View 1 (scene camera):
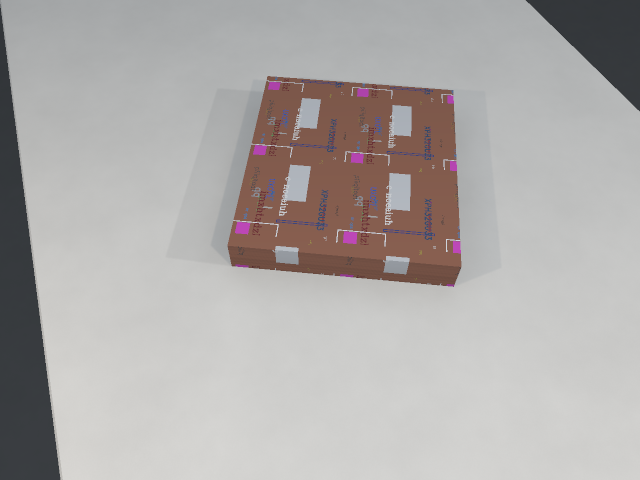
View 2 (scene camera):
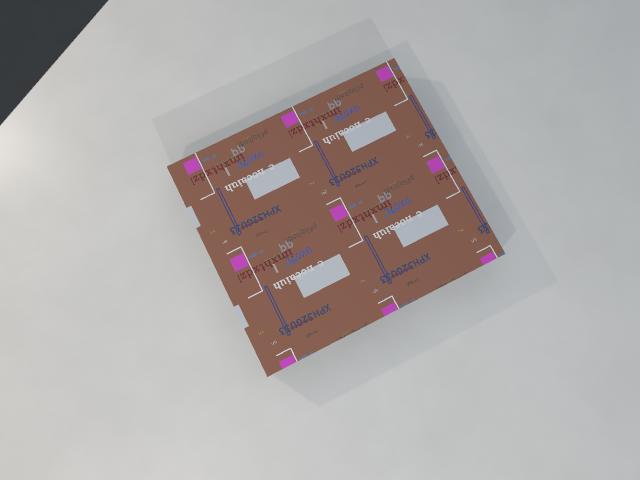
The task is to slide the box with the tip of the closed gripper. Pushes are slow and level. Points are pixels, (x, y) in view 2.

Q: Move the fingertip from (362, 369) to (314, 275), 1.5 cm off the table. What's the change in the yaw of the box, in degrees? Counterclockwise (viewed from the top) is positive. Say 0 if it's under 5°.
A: -13
